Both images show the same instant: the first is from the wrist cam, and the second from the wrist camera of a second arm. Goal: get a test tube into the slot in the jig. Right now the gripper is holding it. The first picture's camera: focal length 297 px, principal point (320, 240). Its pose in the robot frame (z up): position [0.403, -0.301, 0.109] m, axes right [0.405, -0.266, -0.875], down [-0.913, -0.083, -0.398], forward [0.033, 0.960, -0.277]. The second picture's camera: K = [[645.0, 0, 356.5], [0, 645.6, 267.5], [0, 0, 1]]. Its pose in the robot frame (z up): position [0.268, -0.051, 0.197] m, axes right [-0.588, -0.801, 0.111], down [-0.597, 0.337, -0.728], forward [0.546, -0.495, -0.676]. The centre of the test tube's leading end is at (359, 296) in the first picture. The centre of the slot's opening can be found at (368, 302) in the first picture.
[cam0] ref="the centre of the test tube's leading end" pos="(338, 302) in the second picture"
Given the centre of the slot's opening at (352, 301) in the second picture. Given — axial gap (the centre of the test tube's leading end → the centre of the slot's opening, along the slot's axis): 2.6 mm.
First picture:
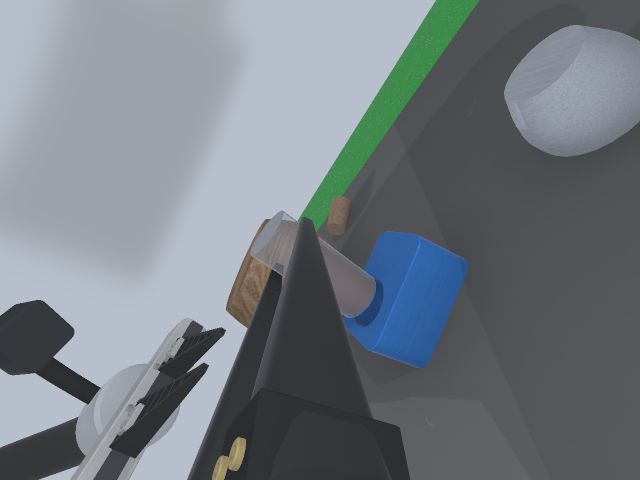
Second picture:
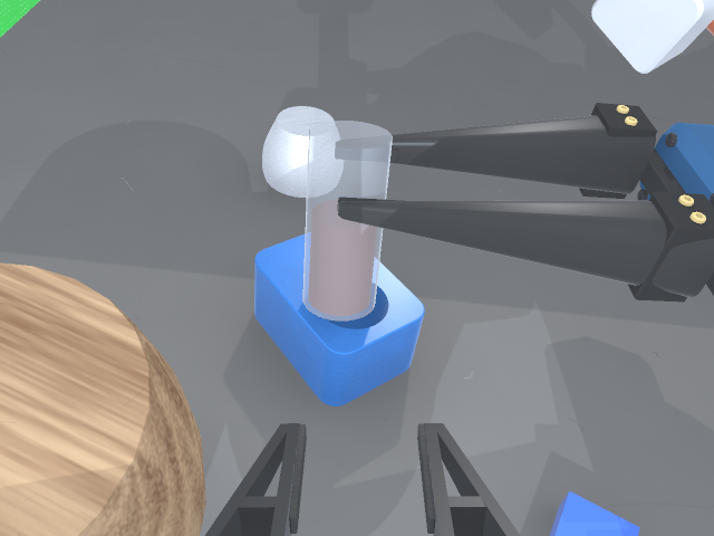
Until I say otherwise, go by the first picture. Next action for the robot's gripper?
Tilt the test tube's tail end 10° down in the image and 7° farther from the camera, pivoting on its tip. Shift the test tube 1.0 mm down in the image and 6.0 mm closer to the camera. Then slide it straight in.
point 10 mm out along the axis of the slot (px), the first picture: (352, 295)
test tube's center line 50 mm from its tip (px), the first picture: (286, 246)
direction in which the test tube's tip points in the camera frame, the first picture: [0.75, 0.56, 0.36]
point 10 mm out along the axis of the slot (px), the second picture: (355, 281)
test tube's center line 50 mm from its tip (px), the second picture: (348, 170)
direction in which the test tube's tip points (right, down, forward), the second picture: [-0.07, 0.86, 0.51]
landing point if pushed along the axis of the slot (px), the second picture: (338, 307)
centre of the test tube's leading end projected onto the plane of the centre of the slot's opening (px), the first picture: (363, 298)

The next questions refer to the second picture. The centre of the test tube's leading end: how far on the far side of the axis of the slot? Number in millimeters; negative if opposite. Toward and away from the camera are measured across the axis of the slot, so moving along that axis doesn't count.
-3.7
